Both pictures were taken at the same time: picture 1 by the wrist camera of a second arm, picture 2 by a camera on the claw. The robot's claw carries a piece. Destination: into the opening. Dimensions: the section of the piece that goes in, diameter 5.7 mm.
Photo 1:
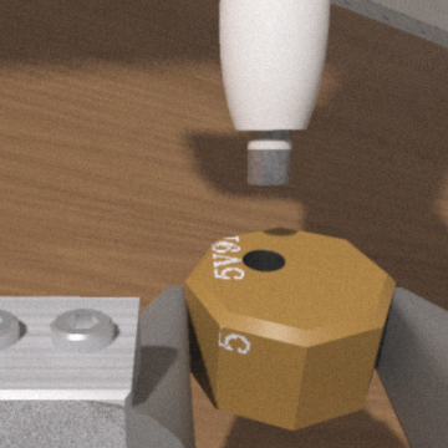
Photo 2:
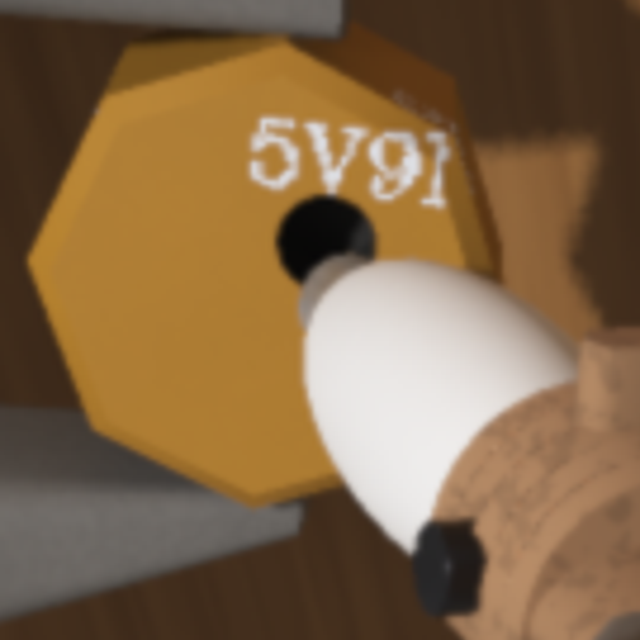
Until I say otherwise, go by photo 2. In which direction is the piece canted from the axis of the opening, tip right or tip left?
Left

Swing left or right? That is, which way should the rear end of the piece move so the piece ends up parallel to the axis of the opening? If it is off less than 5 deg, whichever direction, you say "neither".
Left

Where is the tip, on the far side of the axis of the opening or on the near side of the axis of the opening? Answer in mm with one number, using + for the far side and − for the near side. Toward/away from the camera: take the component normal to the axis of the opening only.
0
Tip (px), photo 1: (268, 183)
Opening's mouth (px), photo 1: (263, 260)
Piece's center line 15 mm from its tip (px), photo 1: (272, 62)
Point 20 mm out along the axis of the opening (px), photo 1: (278, 121)
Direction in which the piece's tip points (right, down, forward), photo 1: [0.01, 0.95, 0.31]
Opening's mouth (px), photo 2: (326, 244)
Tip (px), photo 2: (344, 301)
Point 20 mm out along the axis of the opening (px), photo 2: (311, 355)
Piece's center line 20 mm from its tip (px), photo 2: (470, 427)
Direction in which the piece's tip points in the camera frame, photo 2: [-0.38, -0.51, 0.77]
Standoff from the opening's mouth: 11 mm
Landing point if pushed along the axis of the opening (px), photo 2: (351, 244)
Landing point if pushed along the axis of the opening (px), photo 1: (261, 255)

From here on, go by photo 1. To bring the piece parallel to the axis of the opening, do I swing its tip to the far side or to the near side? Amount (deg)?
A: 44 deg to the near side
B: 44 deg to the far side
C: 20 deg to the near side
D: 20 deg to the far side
D

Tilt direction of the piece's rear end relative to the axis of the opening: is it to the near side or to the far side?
Far side
